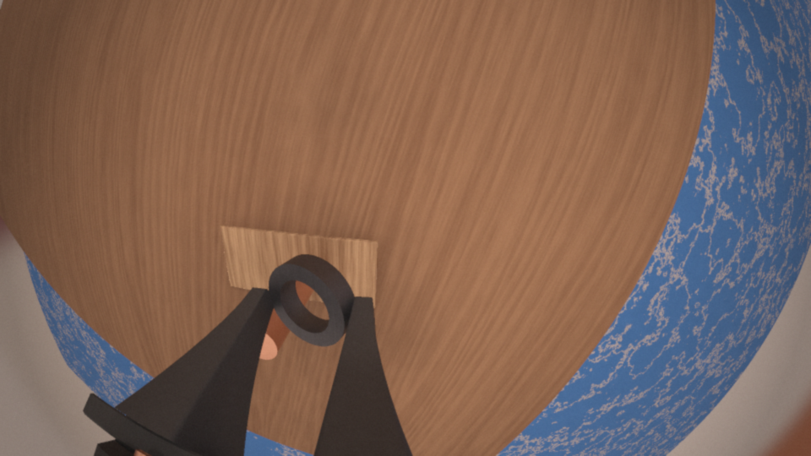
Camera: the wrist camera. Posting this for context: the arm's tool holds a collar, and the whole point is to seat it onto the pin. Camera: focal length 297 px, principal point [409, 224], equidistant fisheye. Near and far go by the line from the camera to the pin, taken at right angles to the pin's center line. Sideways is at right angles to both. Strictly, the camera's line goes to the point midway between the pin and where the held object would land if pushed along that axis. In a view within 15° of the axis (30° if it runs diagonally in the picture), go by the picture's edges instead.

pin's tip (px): [258, 344]
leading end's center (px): [318, 295]
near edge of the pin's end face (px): [264, 332]
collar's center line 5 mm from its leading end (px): [306, 305]
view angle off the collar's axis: 49°
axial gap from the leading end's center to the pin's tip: 5 mm
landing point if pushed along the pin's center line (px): [323, 285]

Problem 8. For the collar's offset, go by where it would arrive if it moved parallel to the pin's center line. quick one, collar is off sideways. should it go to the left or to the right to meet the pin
to the left

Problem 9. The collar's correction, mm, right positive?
-7 mm

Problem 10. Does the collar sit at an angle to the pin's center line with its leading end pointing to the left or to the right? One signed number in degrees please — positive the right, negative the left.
14

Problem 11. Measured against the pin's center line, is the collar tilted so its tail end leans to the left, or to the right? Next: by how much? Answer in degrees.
left, 14°

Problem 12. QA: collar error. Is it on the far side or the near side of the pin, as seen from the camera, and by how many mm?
Near side, 38 mm

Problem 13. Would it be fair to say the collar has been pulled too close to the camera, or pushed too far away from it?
pulled
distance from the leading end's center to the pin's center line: 38 mm
